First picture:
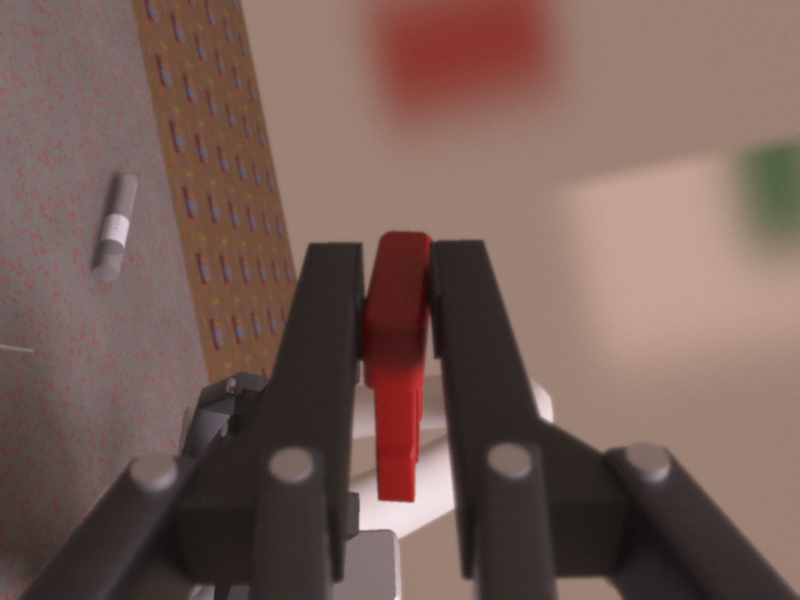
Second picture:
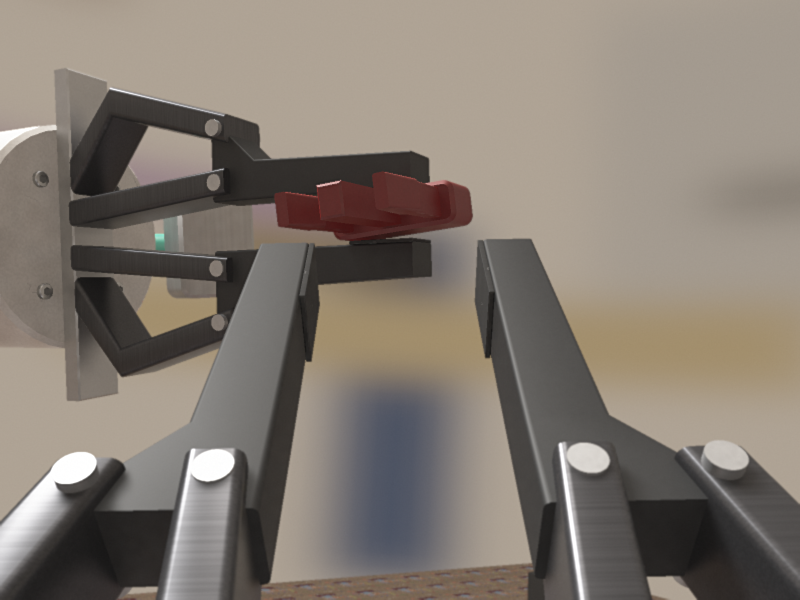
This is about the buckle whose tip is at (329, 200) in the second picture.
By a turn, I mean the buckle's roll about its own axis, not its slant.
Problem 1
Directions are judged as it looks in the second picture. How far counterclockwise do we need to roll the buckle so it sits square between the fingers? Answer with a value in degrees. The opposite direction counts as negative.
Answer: -5.6
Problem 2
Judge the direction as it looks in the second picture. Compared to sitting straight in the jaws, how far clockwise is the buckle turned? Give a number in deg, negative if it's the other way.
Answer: -5.6
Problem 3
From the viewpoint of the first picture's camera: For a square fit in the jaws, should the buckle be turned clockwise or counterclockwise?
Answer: Counterclockwise
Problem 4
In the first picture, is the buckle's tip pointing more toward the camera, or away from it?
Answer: Away
